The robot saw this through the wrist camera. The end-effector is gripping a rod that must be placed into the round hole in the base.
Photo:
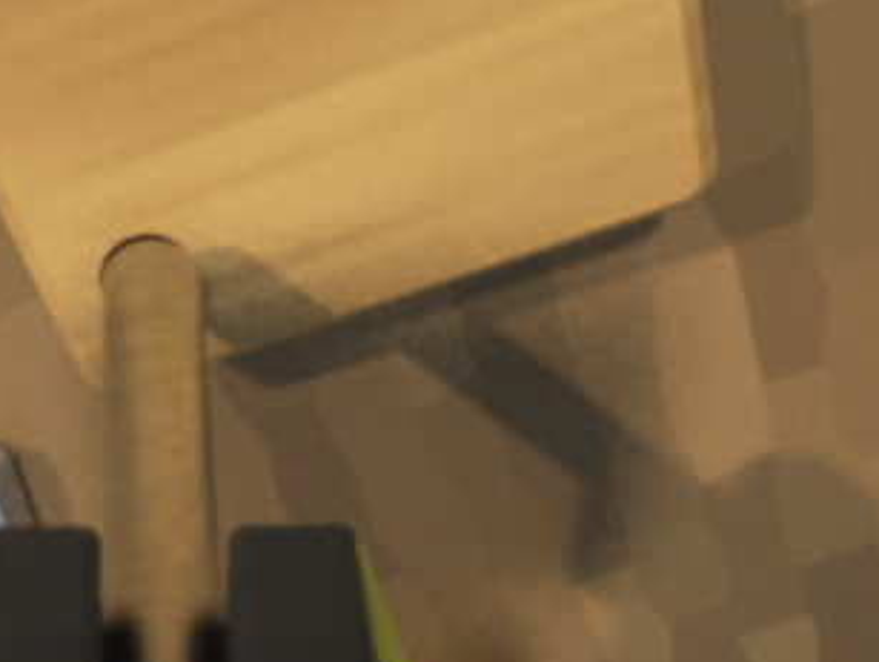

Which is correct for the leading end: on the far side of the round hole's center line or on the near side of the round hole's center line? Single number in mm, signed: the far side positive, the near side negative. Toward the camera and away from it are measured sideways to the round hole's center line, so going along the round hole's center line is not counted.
-3.2
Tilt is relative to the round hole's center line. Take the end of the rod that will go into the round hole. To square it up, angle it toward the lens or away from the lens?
Away from the lens
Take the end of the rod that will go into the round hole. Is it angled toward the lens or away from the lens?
Toward the lens
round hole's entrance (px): [147, 277]
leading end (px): [152, 282]
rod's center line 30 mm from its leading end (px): [160, 559]
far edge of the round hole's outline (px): [149, 319]
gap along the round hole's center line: 5.8 mm
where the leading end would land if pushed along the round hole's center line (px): [150, 243]
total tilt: 4°
